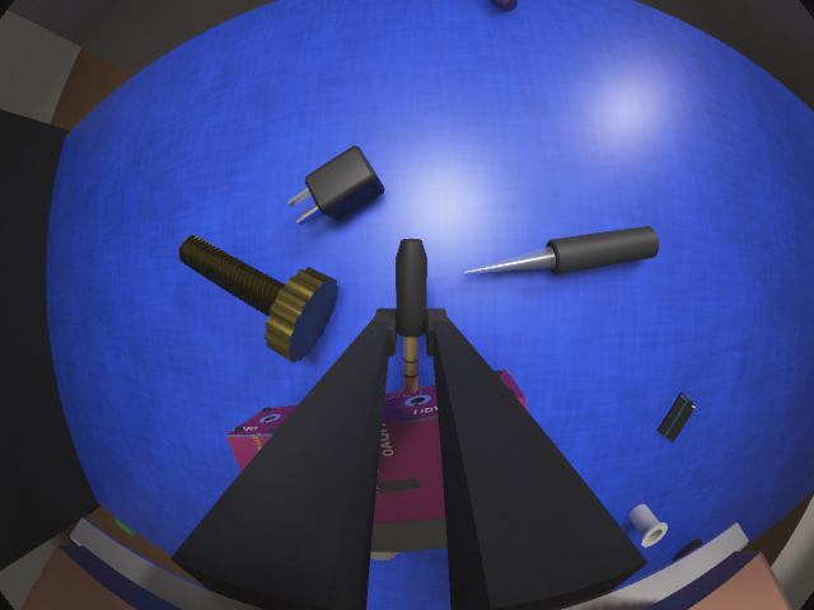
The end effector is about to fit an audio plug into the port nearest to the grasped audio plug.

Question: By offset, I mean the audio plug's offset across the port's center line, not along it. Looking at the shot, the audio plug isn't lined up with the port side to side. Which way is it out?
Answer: Left

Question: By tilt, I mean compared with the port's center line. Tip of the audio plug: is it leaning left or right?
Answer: Left.

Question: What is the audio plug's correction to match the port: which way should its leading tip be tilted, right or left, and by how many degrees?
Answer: Right, 11 degrees

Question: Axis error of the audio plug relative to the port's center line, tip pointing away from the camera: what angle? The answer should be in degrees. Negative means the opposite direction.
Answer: 20

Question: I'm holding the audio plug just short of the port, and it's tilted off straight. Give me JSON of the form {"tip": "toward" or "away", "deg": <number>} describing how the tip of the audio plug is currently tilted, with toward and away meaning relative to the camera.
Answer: {"tip": "away", "deg": 20}
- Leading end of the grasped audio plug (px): [410, 390]
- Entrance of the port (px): [417, 400]
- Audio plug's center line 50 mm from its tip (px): [411, 283]
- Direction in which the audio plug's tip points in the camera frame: [0.00, 0.93, 0.36]
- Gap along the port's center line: 5.7 mm
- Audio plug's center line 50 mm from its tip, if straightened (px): [385, 281]
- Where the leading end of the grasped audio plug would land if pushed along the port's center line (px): [413, 401]
